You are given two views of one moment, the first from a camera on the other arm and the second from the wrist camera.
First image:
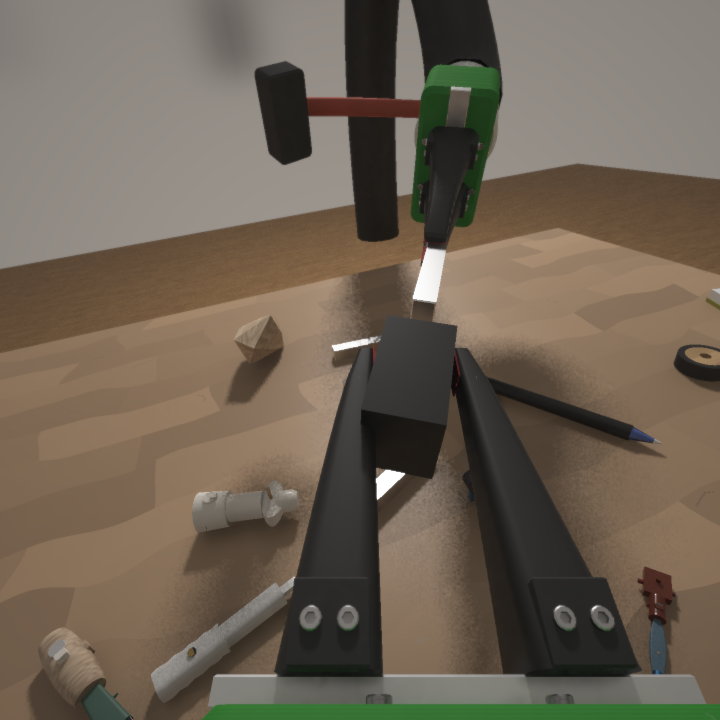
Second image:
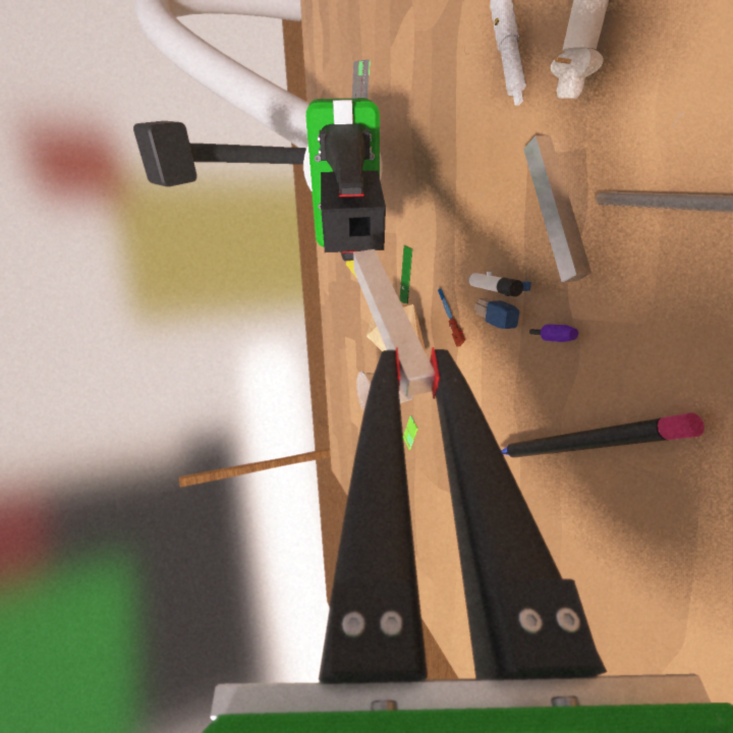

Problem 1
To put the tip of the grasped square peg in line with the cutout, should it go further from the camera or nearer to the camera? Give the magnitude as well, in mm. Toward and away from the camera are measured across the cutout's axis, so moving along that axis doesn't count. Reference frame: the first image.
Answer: 0.0 mm
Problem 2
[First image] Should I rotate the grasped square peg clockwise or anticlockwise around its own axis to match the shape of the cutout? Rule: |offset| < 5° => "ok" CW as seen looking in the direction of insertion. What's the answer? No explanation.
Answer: ok
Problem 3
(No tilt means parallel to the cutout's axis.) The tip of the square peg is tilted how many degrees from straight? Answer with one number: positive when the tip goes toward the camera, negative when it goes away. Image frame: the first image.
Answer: +10°
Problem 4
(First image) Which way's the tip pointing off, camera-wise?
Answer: Toward the camera.
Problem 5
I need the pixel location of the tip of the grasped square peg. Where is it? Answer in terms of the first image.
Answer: [422, 311]
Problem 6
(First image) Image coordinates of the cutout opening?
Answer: [410, 354]
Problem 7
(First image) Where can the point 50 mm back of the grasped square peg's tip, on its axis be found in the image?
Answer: [433, 266]
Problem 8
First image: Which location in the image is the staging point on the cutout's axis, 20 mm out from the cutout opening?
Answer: [416, 322]
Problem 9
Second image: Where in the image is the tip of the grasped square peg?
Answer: [363, 259]
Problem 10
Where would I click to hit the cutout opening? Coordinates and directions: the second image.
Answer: [359, 227]
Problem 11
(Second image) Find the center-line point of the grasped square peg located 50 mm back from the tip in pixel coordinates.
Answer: [393, 325]
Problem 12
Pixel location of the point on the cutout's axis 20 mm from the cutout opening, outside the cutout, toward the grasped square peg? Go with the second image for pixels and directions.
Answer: [362, 247]
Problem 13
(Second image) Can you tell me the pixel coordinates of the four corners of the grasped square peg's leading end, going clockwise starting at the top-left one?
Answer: [354, 252], [373, 249], [372, 265], [354, 268]
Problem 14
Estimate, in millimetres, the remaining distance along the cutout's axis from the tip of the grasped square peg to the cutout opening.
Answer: 27.9 mm
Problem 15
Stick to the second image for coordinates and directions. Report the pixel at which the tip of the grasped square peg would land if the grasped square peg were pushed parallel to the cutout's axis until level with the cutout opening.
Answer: [360, 229]
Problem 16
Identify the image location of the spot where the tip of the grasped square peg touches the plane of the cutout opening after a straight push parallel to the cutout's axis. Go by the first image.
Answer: [414, 354]
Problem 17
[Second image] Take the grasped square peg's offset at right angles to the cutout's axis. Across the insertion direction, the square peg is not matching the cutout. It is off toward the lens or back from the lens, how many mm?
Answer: Back from the lens, 1.7 mm.
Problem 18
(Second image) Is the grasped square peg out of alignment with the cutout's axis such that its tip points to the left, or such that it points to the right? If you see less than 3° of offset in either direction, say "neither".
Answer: left
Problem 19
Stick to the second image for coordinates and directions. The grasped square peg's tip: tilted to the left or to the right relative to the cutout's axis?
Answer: left
